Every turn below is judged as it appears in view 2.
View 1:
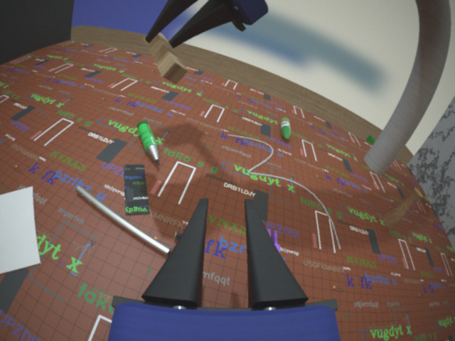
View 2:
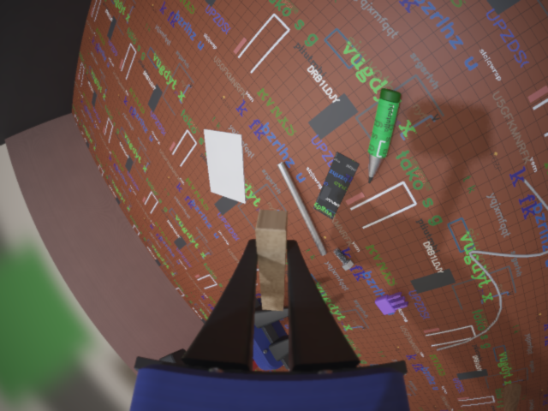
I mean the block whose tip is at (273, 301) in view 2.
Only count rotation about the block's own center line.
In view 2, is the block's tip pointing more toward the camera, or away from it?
Away
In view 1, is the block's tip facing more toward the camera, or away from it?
Toward
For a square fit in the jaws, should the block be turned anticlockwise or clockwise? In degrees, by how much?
Anticlockwise, 5°
